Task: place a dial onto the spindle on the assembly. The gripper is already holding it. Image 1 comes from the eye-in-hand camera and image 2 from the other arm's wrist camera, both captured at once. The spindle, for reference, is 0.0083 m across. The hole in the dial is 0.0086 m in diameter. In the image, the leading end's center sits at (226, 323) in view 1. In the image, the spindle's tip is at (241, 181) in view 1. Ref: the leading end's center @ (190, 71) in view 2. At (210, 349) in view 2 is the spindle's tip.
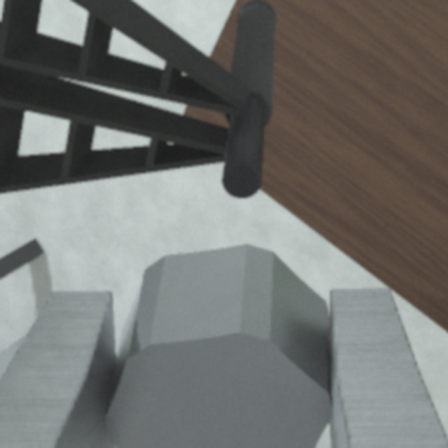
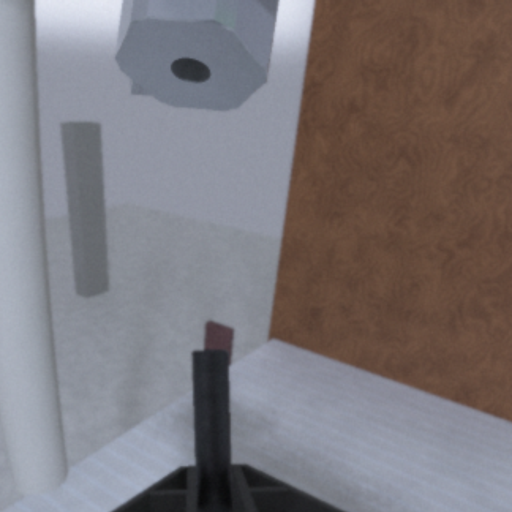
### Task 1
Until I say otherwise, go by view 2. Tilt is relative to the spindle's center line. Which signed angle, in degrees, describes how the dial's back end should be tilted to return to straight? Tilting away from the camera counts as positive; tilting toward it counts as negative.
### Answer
-2°
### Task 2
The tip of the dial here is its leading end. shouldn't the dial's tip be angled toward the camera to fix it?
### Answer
no
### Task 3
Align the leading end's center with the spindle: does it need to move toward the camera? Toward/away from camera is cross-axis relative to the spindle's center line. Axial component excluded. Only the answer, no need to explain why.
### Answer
no
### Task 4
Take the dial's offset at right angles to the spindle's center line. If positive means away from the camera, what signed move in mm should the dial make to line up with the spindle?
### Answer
+0.6 mm
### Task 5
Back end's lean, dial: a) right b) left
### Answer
a
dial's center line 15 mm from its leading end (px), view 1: (220, 395)
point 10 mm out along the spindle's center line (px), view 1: (239, 202)
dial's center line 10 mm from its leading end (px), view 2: (197, 22)
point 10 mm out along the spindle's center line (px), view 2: (208, 303)
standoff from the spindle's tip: 58.4 mm
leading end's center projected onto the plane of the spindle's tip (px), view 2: (199, 349)
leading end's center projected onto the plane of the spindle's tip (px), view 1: (241, 170)
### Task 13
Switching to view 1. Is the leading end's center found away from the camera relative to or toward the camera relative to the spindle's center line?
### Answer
toward
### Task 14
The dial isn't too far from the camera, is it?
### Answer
No, it isn't.
